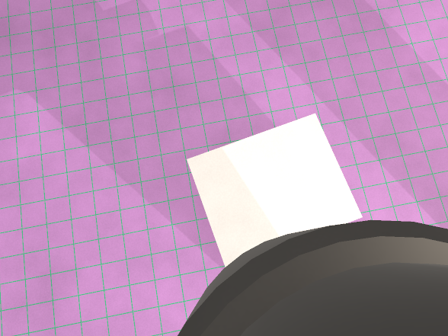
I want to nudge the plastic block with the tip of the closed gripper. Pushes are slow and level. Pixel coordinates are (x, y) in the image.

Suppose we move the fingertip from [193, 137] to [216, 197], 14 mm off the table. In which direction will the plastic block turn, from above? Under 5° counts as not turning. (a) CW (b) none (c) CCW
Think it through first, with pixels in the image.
In the image, it goes mostly down.
The center of mass is at [266, 196].
The push's line passes left of the center of mass.
Pushing down, left of the center of mass, turns it counterclockwise.
Answer: c
